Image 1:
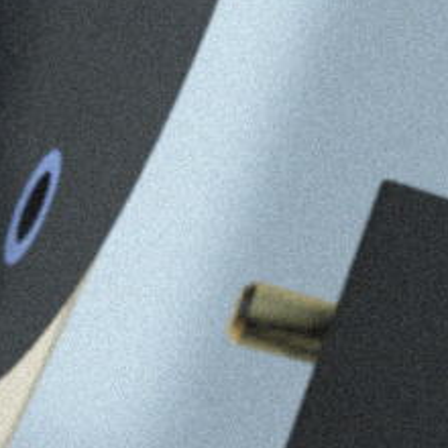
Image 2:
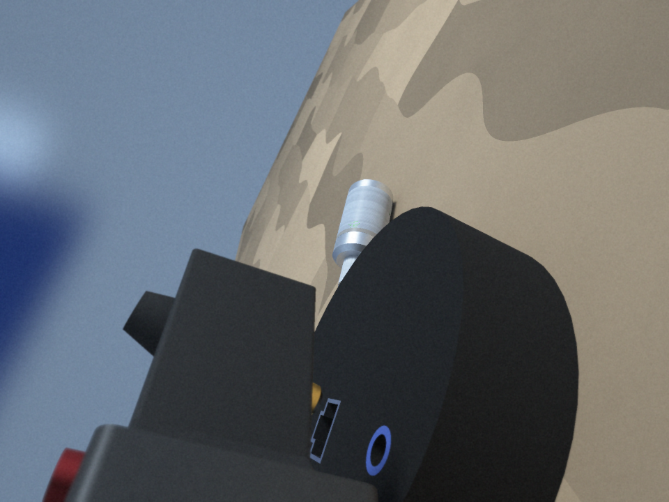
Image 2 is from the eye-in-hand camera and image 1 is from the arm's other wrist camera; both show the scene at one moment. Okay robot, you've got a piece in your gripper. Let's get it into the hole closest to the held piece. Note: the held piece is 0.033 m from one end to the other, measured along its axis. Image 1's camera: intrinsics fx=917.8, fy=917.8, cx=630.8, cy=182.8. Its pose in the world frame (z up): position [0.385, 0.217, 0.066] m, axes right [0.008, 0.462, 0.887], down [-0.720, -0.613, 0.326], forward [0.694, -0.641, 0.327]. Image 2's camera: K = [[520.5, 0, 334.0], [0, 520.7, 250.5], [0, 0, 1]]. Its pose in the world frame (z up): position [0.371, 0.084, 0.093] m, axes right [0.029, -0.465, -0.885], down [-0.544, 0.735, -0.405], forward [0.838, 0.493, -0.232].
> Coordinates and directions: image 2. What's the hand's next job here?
Swing the piece's back end 5.9° toward the bottom of the picture, pivoting on its tip. Move the piece 0.0037 m toward the bottom of the picture and 0.0044 m to the far side. Then guide it straight in.
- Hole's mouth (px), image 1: (33, 206)
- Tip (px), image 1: (235, 309)
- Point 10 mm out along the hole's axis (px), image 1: (176, 248)
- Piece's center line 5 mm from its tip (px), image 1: (295, 325)
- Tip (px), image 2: (316, 403)
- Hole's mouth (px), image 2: (378, 450)
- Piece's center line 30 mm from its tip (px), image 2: (152, 319)
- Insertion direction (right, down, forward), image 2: [0.88, 0.40, 0.23]
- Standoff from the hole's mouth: 0.0154 m
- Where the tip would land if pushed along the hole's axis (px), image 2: (395, 432)
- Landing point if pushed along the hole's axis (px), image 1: (28, 253)
